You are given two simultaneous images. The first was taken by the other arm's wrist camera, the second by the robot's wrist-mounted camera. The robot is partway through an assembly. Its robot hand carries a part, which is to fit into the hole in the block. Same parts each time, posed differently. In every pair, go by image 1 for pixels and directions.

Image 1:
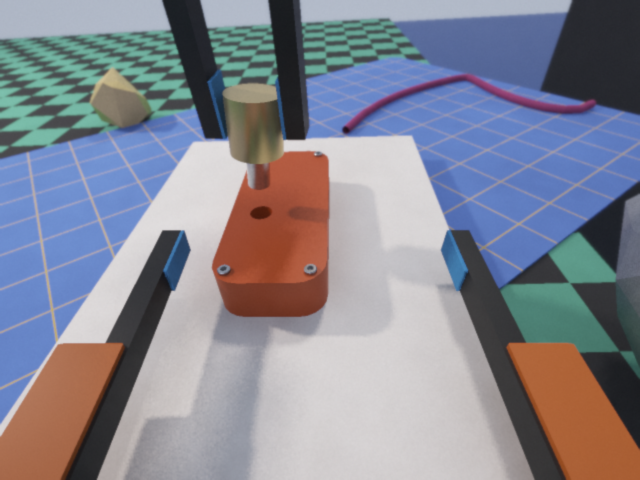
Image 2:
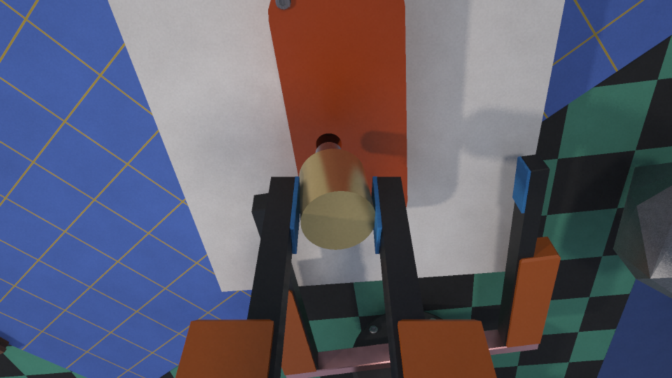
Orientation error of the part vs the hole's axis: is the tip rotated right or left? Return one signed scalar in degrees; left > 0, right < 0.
5

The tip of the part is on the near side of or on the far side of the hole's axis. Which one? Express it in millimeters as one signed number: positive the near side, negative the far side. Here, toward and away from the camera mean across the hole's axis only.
-3.3

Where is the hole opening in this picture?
[261, 212]

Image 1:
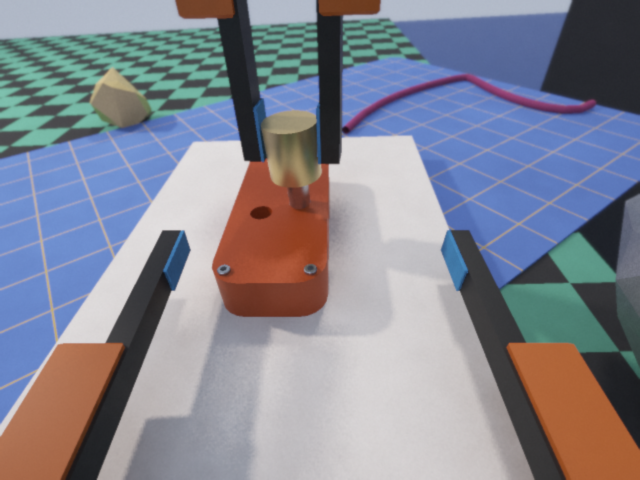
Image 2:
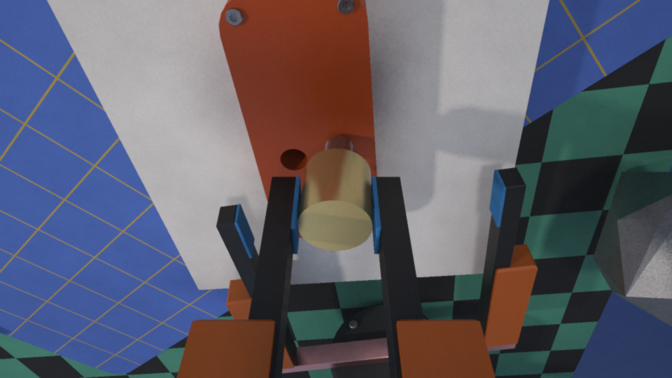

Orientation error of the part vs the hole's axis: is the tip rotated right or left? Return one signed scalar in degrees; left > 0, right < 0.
-2

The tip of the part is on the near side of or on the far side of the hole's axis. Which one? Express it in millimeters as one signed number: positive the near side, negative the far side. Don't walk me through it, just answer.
-1.9

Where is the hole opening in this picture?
[261, 212]
